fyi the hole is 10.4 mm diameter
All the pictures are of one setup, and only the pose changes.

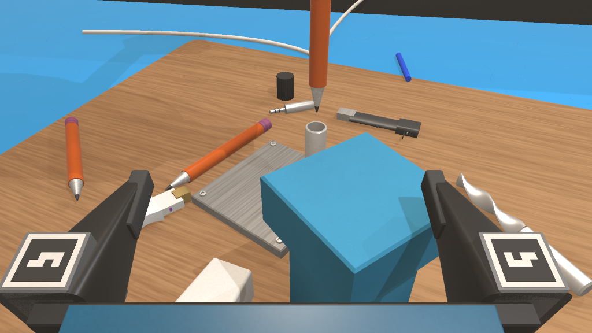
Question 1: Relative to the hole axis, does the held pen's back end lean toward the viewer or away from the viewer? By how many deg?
0.0°
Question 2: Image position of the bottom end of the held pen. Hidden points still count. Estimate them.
[316, 112]
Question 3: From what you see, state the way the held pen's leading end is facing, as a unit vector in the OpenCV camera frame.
[0.00, 0.78, 0.62]

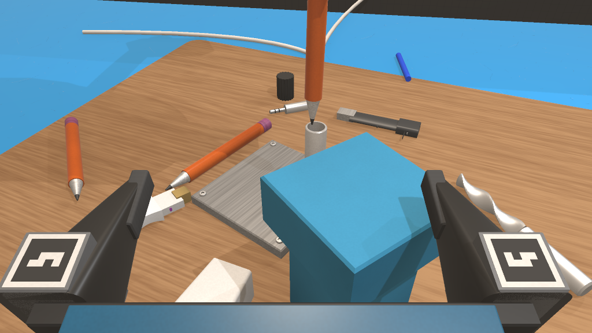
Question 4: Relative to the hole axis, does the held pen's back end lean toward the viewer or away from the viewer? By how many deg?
0.6° away
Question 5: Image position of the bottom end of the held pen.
[311, 124]
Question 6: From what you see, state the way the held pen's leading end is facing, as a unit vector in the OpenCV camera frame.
[-0.02, 0.79, 0.61]

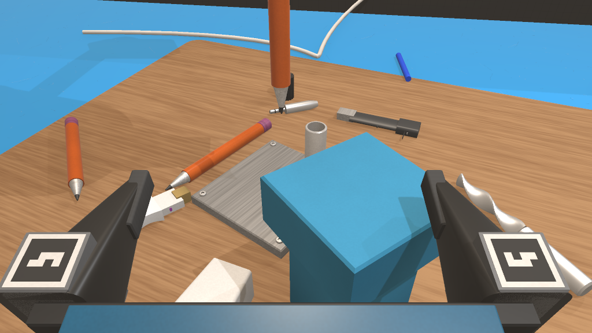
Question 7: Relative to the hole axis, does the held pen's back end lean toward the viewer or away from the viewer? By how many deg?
0.0°
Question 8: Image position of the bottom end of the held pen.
[281, 113]
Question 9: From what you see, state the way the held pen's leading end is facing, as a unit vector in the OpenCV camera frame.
[0.00, 0.78, 0.62]

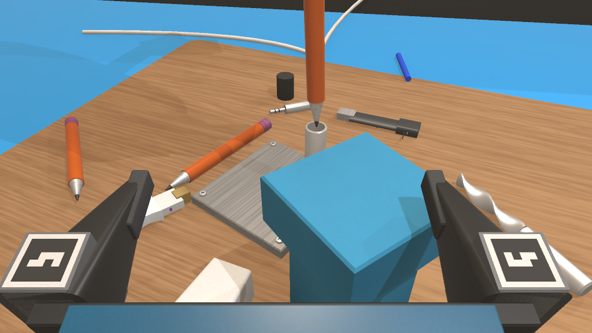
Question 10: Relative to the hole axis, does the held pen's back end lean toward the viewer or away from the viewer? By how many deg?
0.8° away
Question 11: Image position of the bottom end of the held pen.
[316, 126]
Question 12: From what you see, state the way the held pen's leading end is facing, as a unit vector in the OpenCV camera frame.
[0.05, 0.79, 0.61]

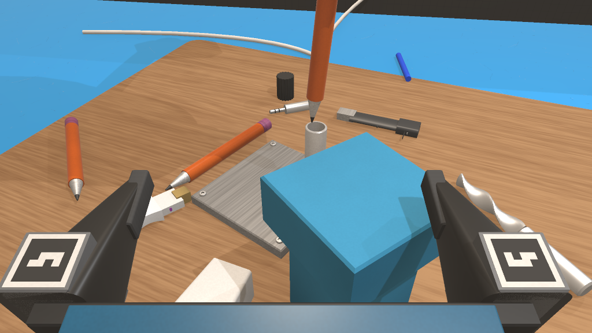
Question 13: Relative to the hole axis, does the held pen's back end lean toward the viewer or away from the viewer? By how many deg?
4.6° toward
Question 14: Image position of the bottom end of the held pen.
[311, 121]
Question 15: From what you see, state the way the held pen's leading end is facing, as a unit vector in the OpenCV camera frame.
[-0.07, 0.73, 0.68]

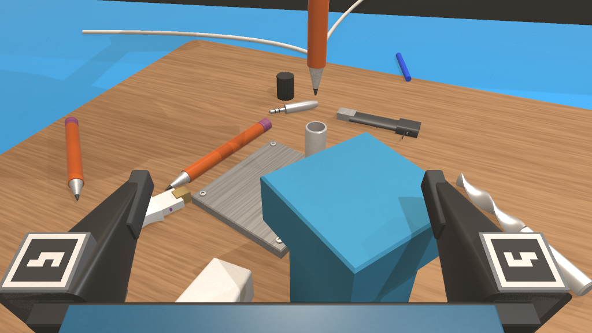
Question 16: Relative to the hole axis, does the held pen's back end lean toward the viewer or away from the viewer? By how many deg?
0.0°
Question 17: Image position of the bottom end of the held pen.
[315, 95]
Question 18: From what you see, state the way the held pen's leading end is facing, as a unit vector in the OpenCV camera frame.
[0.00, 0.78, 0.62]

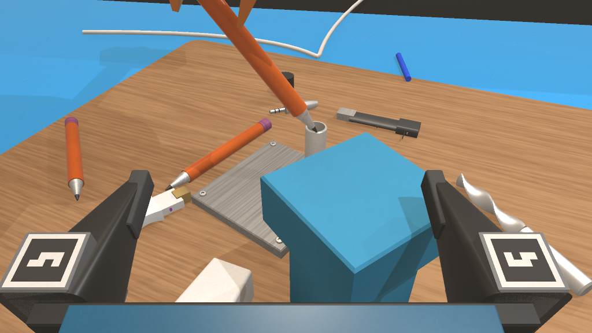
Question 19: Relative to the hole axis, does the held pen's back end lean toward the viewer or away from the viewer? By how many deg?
3.6° toward
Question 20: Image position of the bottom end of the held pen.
[316, 132]
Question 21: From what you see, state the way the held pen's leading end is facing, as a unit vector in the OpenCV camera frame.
[0.57, 0.63, 0.52]

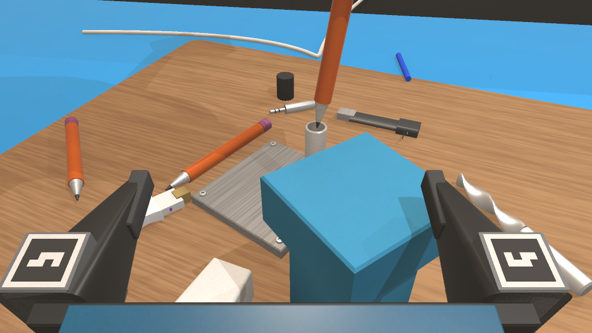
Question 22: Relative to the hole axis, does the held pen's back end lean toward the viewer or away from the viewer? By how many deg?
3.9° away
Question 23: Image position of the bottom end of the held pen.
[316, 127]
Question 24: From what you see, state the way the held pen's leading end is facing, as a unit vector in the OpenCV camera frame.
[-0.15, 0.81, 0.57]
